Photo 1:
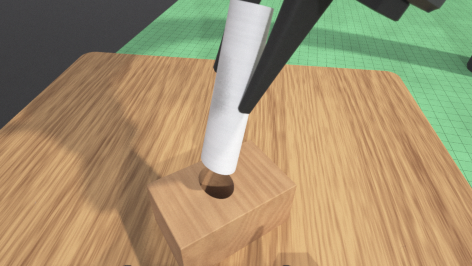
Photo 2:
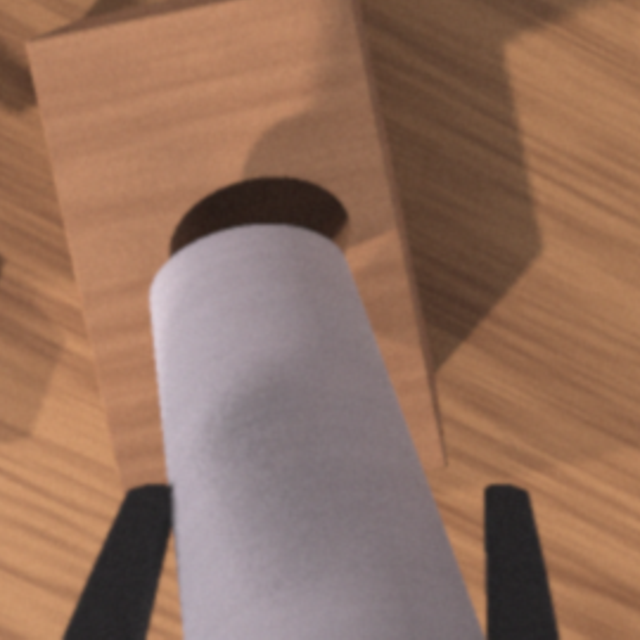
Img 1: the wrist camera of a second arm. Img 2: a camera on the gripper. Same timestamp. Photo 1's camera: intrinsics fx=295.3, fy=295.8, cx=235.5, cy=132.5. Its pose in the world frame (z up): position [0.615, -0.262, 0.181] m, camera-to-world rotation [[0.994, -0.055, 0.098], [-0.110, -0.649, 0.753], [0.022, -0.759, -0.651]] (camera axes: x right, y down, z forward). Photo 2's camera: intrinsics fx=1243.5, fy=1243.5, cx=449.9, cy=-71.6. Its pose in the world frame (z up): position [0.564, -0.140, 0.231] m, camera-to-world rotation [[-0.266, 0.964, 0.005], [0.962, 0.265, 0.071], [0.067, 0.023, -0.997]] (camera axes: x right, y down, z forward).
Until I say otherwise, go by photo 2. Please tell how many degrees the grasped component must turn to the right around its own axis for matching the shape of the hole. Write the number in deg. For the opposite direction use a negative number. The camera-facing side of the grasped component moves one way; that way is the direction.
-11

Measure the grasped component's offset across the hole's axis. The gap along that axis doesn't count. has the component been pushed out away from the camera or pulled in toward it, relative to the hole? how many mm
pushed out away from the camera, 1.6 mm

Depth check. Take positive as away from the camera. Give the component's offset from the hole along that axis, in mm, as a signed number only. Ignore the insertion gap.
+1.6

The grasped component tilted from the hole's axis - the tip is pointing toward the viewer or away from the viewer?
Toward

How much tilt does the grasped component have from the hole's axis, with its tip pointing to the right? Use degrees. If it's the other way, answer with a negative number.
-17

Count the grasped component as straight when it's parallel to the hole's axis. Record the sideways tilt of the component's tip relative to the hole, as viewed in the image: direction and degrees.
Left, 17°
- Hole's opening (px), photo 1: (216, 181)
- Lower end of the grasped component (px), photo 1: (218, 161)
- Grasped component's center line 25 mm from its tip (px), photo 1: (226, 122)
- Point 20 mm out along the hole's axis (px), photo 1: (215, 159)
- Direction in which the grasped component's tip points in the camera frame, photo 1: [-0.21, 0.90, 0.37]
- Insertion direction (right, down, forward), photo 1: [-0.02, 0.76, 0.65]
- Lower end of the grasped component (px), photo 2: (251, 286)
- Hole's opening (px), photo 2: (260, 241)
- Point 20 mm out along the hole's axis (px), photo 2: (248, 280)
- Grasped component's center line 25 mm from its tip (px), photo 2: (278, 402)
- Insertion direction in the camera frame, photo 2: [-0.07, -0.02, 1.00]
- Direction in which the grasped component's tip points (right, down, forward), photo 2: [-0.28, -0.31, 0.91]
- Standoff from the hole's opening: 17.0 mm
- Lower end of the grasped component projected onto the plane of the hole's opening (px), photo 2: (262, 252)
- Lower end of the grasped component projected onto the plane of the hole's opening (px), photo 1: (218, 180)

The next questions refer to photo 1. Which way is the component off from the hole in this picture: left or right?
right

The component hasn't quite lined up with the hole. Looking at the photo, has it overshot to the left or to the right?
It has overshot to the right.
